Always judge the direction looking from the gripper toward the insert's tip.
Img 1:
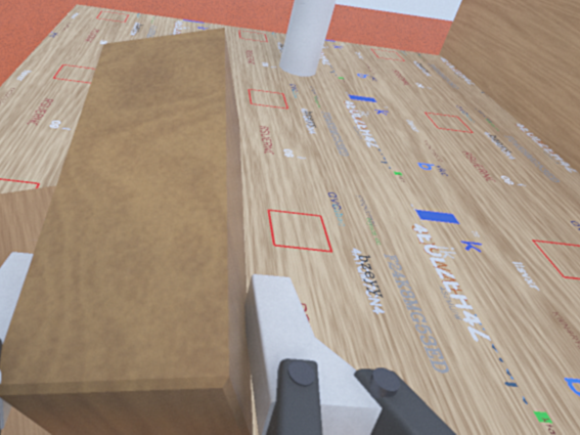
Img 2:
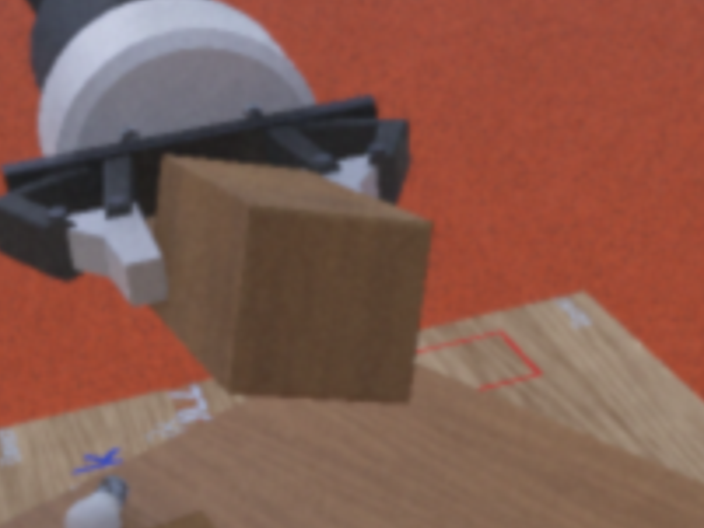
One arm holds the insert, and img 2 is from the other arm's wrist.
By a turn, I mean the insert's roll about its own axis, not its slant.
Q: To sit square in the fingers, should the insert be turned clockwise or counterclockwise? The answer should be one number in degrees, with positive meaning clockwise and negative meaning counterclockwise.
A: 17
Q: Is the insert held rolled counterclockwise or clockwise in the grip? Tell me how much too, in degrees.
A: Counterclockwise, 17°
